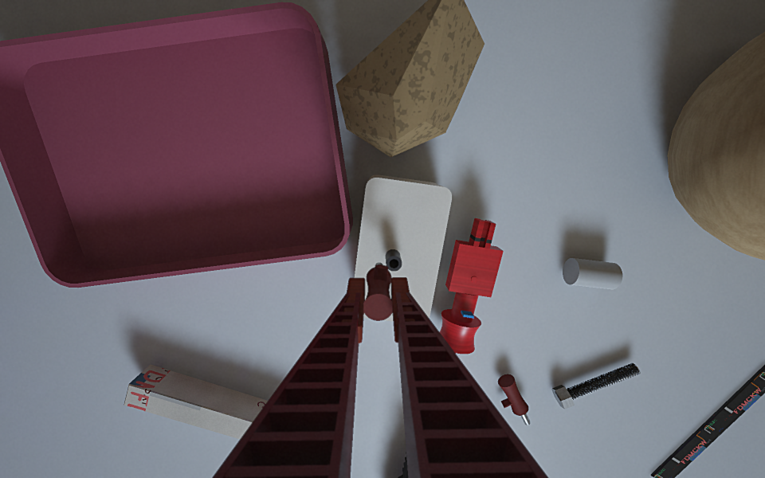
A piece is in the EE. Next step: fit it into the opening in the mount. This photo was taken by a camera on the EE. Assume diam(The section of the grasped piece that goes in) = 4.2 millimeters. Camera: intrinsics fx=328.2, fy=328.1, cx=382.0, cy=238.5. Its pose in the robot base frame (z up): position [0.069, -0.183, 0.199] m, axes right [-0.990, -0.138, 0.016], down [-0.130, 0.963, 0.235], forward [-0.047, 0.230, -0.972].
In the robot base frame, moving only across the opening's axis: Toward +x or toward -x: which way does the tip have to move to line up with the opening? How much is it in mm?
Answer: -x, 7 mm

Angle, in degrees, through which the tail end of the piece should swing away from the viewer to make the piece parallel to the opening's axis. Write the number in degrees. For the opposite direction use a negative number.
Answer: -5

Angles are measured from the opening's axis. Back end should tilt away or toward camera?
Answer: toward

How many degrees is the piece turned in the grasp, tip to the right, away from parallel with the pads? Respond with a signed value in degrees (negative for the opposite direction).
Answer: 1

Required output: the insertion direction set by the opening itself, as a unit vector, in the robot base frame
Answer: [0.00, 0.00, -1.00]

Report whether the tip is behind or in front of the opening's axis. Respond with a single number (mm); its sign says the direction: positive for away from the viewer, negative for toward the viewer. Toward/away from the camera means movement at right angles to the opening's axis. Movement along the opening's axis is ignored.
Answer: 0

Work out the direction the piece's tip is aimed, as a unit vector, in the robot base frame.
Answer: [0.00, -0.09, -1.00]
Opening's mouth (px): [394, 263]
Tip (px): [379, 266]
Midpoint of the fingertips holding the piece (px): [378, 284]
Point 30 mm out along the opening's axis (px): [397, 286]
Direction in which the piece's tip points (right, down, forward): [0.00, -0.32, 0.95]
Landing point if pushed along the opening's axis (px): [379, 265]
